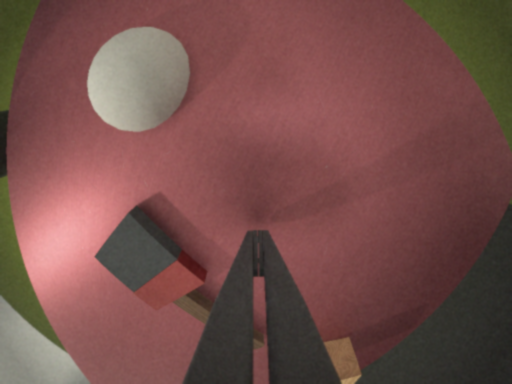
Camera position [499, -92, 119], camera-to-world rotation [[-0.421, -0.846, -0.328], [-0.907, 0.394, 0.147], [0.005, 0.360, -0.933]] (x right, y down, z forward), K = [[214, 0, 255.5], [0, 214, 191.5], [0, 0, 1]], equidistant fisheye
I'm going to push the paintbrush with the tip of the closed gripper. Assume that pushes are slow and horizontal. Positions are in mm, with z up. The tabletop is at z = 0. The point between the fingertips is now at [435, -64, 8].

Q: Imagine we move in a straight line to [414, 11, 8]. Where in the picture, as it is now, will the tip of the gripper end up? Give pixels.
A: [180, 285]

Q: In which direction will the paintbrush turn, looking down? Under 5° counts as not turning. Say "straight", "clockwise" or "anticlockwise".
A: straight
